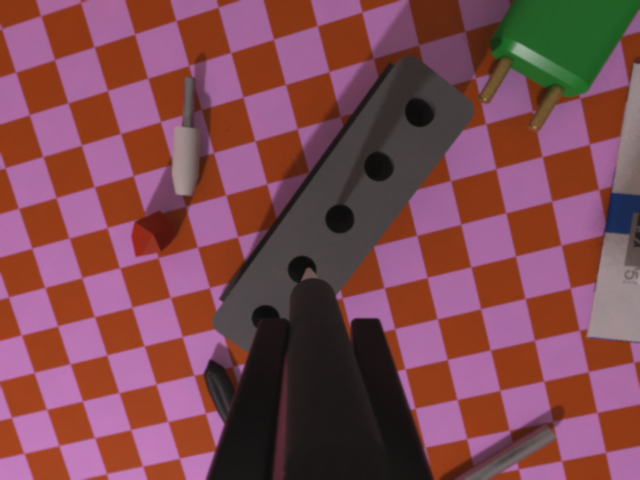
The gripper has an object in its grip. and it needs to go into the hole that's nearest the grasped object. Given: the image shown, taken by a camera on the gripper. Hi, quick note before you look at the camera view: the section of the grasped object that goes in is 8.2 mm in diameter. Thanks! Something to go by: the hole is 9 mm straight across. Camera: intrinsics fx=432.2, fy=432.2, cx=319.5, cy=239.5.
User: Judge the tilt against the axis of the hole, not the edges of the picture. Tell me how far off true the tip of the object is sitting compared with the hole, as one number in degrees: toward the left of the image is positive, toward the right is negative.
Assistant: 3°
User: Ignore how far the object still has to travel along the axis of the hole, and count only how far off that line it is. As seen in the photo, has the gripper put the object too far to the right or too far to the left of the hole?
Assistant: It has put it too far to the right.
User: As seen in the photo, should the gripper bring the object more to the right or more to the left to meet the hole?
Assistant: It should bring it more to the left.
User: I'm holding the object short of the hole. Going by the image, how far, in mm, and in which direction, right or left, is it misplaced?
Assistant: 2.4 mm, right
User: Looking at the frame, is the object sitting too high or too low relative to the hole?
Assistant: Too high
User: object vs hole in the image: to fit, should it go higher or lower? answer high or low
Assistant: low
